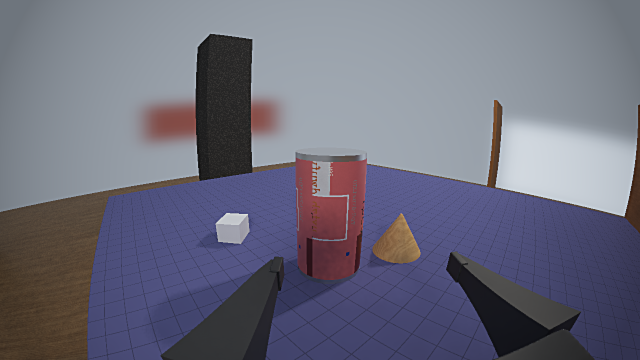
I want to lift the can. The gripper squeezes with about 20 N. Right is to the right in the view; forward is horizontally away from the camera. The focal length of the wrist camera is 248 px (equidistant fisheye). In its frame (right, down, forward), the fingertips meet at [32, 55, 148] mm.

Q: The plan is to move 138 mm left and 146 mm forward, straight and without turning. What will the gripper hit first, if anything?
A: The can
